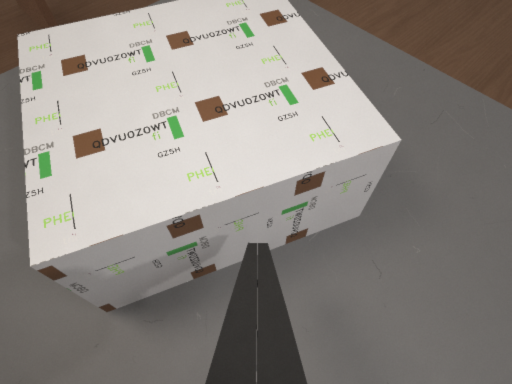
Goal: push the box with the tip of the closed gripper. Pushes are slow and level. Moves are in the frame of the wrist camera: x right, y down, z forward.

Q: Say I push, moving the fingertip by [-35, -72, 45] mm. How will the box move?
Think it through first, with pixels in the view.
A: The push goes from [257, 255] to [203, 132].
In the view, it goes mostly up.
The center of mass is at [197, 130]. Projected to the push's height, it's at [191, 102].
The push's line passes through the center of mass.
Pushing up, through the center of mass, slides it with almost no turn.
Answer: It slides along with almost no turn.

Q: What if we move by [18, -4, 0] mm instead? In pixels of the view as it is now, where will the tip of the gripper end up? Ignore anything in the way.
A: [291, 247]
